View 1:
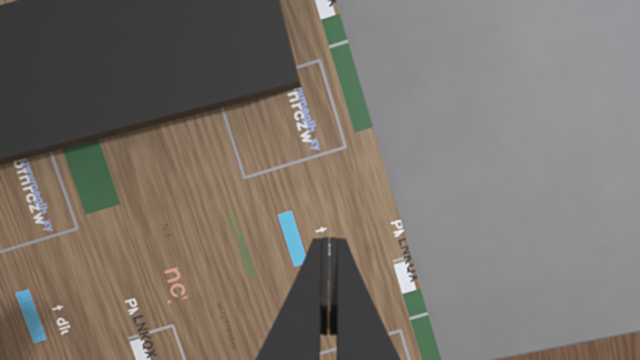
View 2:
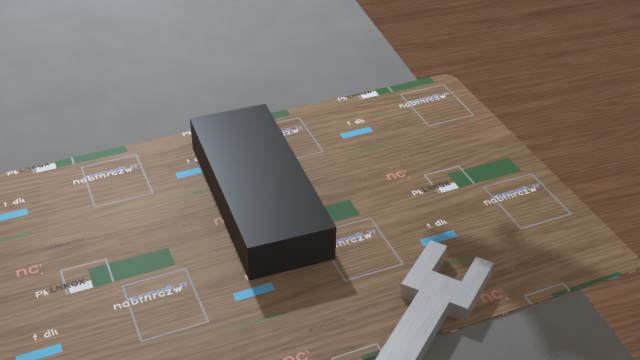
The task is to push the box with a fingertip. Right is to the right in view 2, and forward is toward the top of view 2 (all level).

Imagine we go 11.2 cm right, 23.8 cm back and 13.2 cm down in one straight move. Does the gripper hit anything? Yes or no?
No
